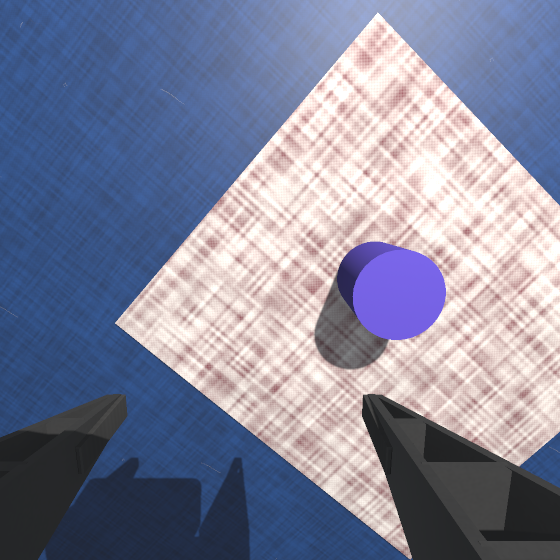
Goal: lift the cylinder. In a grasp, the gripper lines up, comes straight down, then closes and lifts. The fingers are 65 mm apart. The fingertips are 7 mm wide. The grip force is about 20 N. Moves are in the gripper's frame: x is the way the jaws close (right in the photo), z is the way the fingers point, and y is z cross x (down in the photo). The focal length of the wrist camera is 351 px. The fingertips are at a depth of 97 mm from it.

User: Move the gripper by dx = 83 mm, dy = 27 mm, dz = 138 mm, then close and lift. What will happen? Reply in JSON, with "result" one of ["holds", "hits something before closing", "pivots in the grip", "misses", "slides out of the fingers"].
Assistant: {"result": "slides out of the fingers"}

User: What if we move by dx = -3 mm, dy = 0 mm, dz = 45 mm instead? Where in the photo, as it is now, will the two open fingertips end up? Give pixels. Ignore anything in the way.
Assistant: (167, 344) and (328, 344)

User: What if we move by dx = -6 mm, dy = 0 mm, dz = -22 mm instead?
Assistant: (53, 459) and (355, 459)
